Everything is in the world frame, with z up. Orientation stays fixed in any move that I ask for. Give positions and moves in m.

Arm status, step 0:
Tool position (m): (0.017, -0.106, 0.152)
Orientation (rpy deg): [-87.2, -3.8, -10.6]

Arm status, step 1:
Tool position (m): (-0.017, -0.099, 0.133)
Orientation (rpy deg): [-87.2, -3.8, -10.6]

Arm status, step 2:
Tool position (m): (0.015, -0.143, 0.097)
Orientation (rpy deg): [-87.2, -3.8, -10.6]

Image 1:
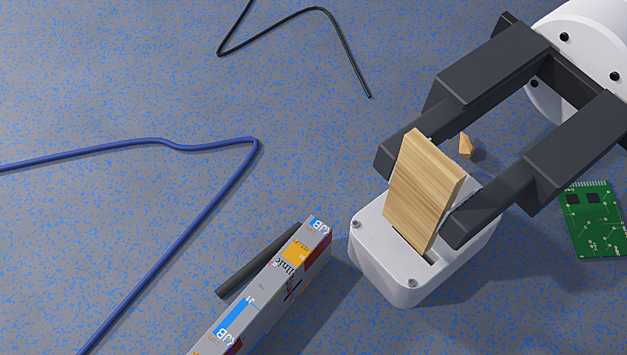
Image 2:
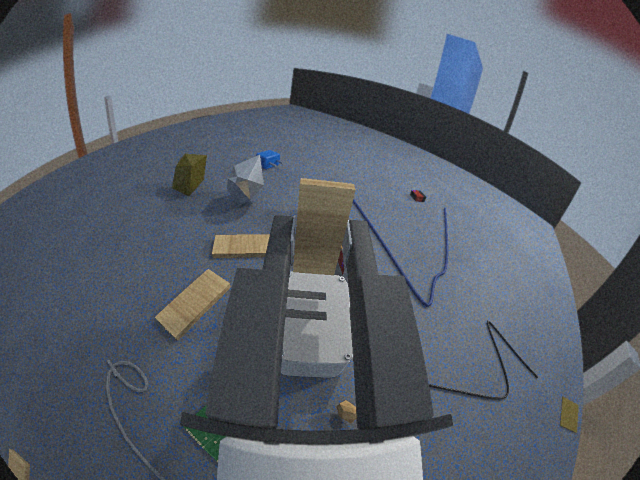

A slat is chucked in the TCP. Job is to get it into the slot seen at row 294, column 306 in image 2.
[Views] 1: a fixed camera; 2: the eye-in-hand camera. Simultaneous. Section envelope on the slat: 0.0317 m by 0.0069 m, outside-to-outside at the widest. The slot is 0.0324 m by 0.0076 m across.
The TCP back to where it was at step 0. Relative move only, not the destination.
(0.002, 0.037, 0.055)
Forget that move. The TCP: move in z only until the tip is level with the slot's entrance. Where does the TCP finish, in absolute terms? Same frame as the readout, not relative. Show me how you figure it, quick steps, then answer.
Now at (0.015, -0.143, 0.097)
Move by (0.000, 0.000, -0.021)
x: 0.015 + 0.000 = 0.015
y: -0.143 + 0.000 = -0.143
z: 0.097 - 0.021 = 0.076
Answer: (0.015, -0.143, 0.076)
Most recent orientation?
[-87.2, -3.8, -10.6]
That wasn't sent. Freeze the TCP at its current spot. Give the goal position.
(0.015, -0.143, 0.097)
